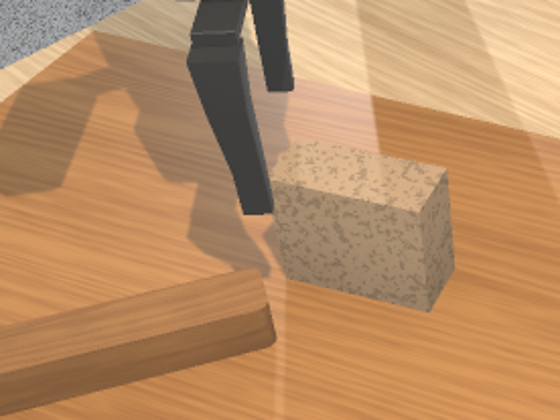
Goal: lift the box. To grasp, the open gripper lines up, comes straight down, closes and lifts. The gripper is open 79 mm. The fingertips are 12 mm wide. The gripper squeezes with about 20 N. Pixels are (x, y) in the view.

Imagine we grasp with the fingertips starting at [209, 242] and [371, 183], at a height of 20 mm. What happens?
It slips out as the fingers close.
